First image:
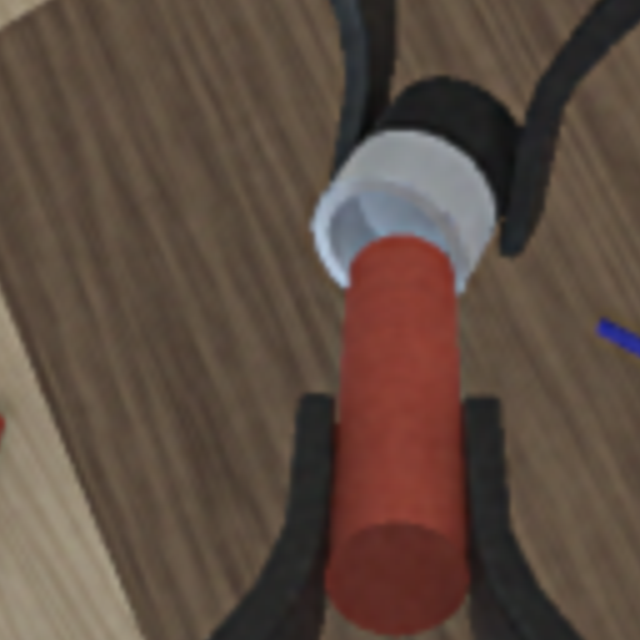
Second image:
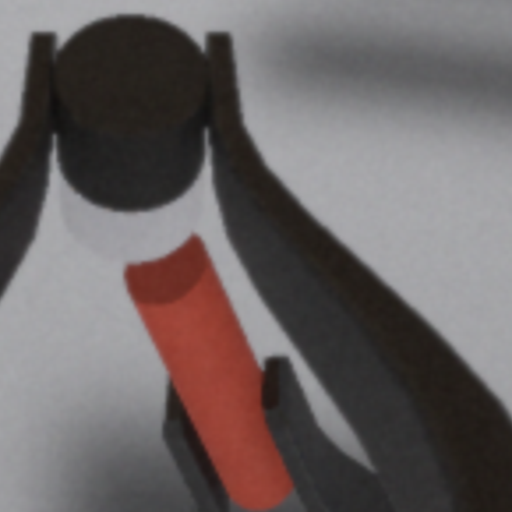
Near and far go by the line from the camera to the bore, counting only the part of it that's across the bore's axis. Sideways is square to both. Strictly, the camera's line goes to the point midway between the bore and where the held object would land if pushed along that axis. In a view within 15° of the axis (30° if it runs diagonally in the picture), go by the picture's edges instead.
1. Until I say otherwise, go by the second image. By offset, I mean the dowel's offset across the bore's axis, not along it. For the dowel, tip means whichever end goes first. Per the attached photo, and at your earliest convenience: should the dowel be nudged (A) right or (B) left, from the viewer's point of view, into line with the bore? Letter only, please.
B
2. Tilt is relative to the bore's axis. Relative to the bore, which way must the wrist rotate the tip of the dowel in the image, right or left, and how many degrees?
Right, 20.2 degrees
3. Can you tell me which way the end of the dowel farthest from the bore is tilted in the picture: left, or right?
Right
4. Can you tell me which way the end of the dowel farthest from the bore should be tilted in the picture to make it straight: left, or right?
Left
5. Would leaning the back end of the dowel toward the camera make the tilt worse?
Yes
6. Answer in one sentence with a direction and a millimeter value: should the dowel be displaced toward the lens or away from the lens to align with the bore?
It should be displaced 3.8 mm away from the lens.
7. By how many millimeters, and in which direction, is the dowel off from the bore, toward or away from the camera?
3.8 mm toward the camera
